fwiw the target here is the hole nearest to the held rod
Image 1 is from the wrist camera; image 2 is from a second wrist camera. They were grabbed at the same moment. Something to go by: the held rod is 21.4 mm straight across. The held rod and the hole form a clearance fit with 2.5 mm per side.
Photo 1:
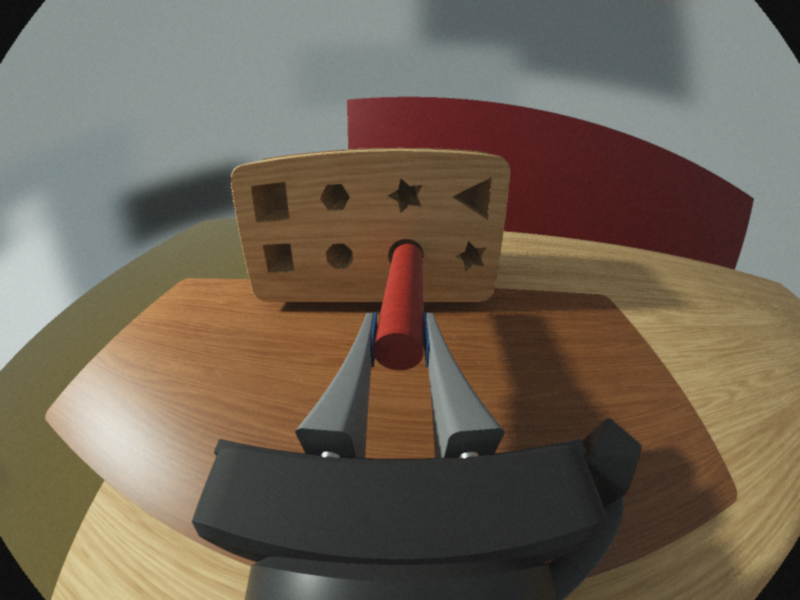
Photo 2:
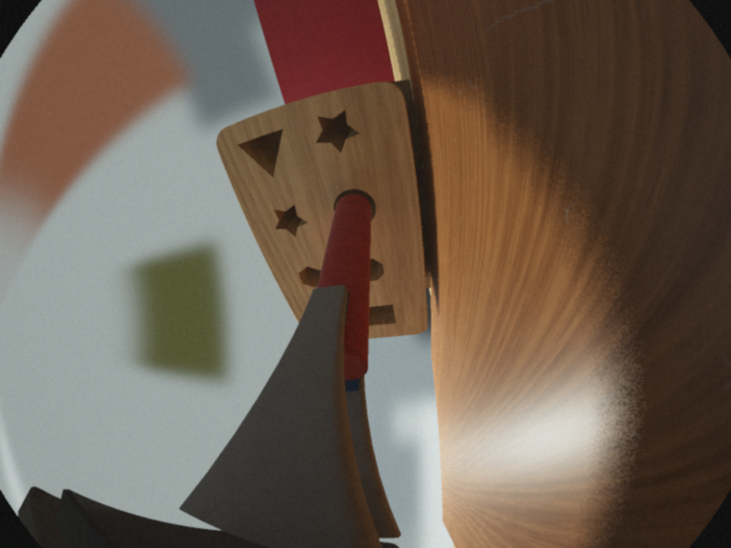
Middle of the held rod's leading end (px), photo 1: [407, 257]
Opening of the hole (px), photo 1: [406, 255]
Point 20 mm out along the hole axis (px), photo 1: [406, 266]
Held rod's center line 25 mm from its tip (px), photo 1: [406, 273]
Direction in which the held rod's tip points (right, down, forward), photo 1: [0.06, -0.52, 0.85]
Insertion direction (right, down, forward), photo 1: [0.00, -0.51, 0.86]
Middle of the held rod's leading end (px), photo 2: [353, 209]
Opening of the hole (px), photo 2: [354, 208]
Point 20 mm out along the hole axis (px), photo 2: [351, 224]
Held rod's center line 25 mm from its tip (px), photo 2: [350, 233]
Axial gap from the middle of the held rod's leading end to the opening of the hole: 4 mm
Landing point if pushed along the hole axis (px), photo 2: [354, 207]
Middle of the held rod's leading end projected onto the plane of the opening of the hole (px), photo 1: [407, 255]
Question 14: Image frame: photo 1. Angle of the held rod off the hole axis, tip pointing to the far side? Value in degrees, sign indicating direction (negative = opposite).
-0.6
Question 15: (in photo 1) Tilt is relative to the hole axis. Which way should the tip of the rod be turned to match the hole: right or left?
Left
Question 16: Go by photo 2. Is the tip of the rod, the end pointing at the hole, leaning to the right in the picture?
No
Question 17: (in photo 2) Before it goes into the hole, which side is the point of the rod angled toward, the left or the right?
It's angled toward the left.
